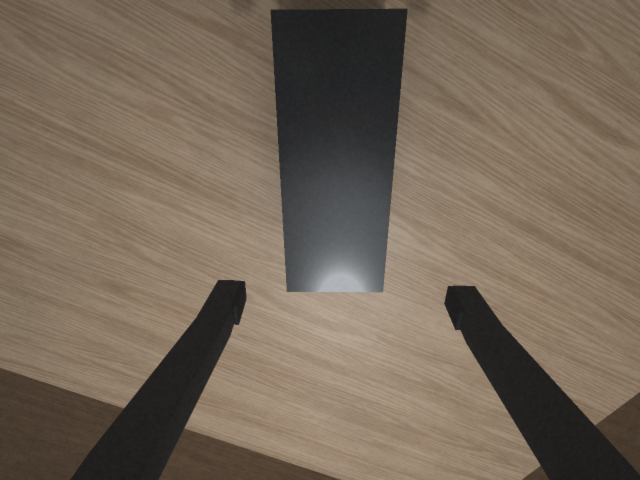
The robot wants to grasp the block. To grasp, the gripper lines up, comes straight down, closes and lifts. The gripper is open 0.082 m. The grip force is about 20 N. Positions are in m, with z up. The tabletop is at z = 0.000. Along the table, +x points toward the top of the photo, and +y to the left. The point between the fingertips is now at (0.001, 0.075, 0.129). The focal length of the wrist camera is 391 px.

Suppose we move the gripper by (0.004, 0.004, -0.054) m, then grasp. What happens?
The fingers miss it, and close on air.
